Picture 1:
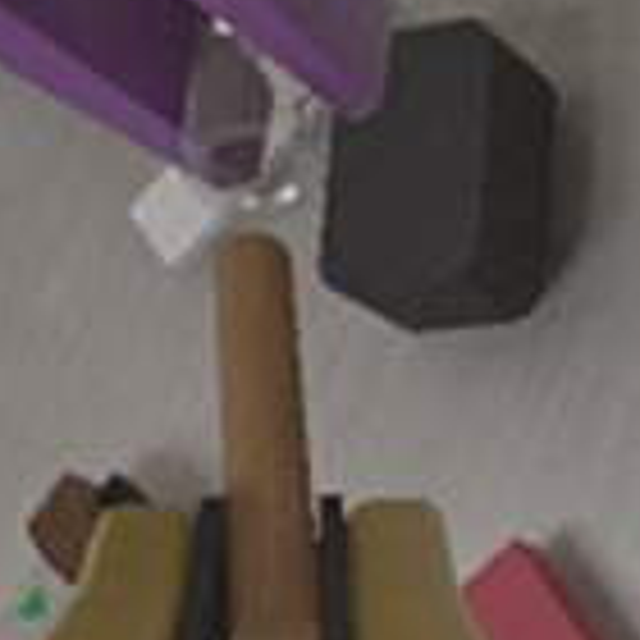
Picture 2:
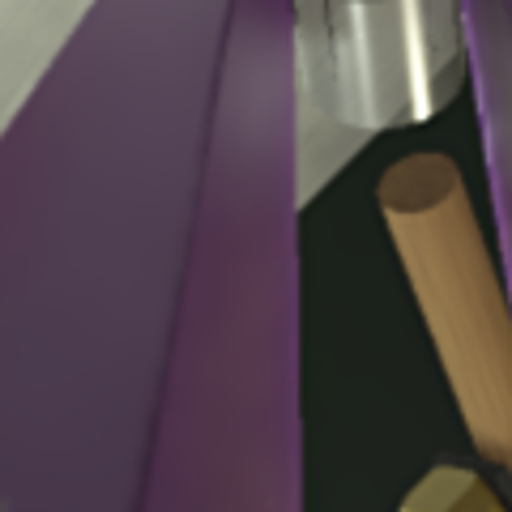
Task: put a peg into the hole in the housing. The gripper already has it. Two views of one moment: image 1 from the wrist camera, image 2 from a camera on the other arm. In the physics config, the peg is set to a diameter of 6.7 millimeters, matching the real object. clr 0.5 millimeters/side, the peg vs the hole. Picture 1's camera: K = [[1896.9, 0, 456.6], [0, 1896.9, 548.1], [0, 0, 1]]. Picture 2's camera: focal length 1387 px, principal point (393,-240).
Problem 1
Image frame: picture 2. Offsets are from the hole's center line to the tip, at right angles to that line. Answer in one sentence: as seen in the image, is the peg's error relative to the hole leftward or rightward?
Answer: Its error is rightward.
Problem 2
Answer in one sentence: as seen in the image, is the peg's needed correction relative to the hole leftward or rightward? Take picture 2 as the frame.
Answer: Its needed correction is leftward.
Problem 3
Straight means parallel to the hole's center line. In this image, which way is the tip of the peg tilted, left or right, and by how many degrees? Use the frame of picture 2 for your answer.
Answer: Left, 11.4 degrees
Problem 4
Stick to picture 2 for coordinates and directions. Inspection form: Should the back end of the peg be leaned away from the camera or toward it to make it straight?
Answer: The back end should be leaned 3.4° away from the camera.
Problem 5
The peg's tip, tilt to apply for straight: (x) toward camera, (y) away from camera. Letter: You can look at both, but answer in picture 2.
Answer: x
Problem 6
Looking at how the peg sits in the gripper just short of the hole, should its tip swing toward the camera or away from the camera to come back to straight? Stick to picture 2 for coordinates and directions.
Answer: Its tip should swing 3.4° toward the camera.
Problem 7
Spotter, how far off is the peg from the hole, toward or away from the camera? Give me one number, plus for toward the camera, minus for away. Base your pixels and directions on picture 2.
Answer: +0.8 mm
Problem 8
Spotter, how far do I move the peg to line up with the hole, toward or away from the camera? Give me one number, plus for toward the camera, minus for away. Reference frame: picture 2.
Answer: -0.8 mm
